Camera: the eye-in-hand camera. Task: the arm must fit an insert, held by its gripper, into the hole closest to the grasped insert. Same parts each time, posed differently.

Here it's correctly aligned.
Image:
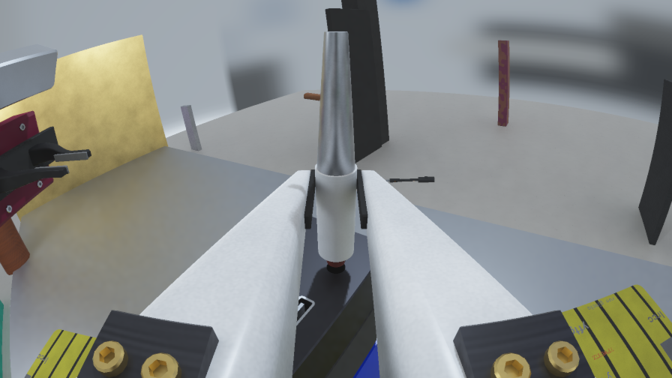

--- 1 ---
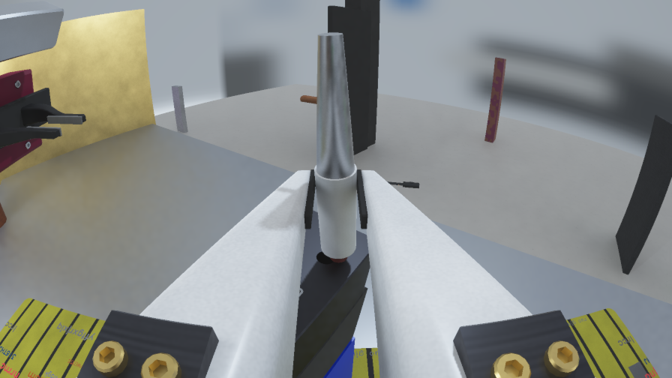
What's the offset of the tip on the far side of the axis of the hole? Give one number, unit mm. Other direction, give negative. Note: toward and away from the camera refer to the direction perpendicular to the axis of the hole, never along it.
1
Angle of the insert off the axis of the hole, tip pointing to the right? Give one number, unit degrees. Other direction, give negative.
8.5
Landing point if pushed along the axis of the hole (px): (338, 257)
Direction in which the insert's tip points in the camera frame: [0.03, 0.82, 0.58]

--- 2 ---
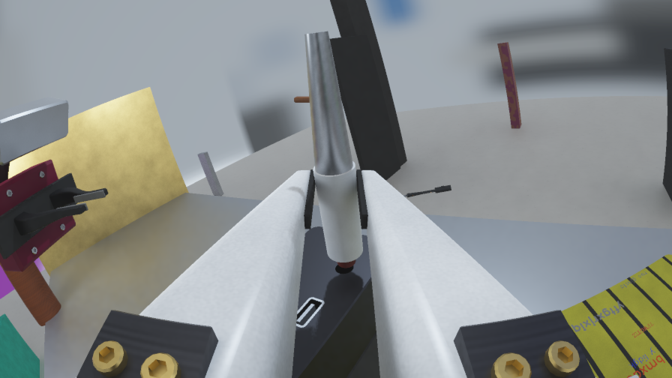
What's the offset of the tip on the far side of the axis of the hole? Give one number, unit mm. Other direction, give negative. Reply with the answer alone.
-3
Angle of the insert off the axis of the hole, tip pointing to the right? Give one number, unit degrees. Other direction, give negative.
-1.8
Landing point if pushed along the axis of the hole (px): (348, 271)
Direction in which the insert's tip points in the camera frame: [0.12, 0.87, 0.48]

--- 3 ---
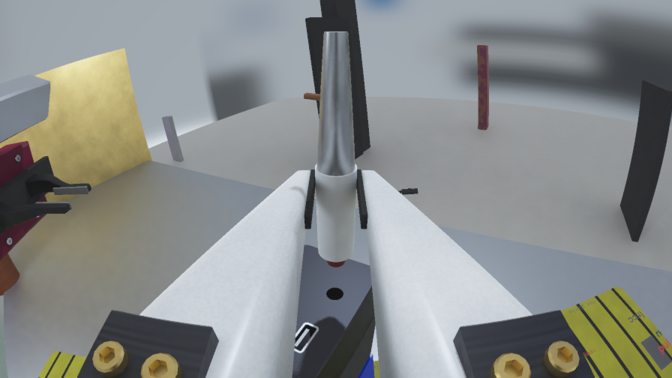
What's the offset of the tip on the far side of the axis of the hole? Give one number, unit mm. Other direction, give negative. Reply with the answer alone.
-2
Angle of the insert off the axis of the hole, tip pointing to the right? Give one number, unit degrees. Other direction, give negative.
0.3
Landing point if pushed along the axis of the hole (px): (335, 296)
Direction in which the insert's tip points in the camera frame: [0.00, 0.86, 0.51]

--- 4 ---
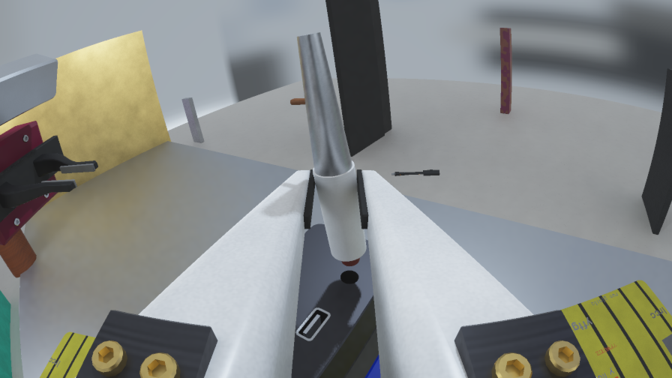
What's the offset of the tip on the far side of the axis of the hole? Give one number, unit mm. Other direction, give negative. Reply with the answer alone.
1
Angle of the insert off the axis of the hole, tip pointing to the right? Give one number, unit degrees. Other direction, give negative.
8.3
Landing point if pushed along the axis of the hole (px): (350, 274)
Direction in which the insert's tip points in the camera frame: [0.16, 0.85, 0.50]
